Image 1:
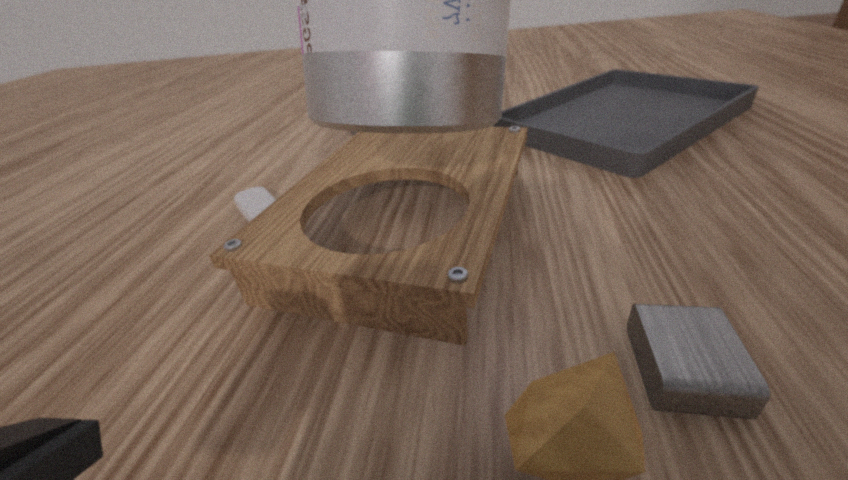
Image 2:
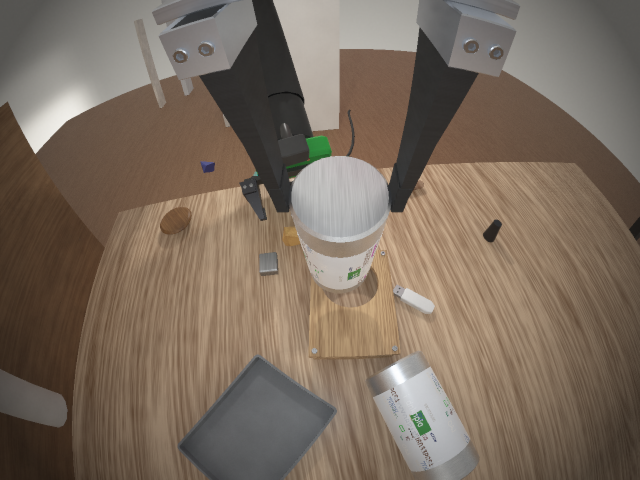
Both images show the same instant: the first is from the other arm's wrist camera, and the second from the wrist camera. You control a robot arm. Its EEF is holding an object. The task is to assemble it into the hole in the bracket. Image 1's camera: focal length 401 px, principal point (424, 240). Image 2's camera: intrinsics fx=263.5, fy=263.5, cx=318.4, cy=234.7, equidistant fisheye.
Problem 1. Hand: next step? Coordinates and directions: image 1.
Tilt the object's top 7° left and 12° toward the camera, pivoting on its leading end. Shift the object 10.9 mm left and 6.5 mm away from the camera. Then guide it straight in.
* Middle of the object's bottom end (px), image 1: (405, 122)
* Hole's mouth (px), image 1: (384, 203)
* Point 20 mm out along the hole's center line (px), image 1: (375, 152)
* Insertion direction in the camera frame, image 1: [0.10, 0.82, 0.56]
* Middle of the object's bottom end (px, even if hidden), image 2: (339, 264)
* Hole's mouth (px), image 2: (350, 281)
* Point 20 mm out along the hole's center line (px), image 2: (351, 271)
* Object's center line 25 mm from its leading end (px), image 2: (339, 255)
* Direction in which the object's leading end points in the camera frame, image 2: [0.07, 0.42, 0.90]
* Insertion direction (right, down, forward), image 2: [0.03, 0.63, 0.78]
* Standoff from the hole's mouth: 31.0 mm
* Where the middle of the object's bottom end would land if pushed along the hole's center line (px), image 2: (338, 280)
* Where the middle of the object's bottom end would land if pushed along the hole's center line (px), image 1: (416, 208)

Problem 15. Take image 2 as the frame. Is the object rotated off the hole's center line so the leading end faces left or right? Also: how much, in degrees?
0°
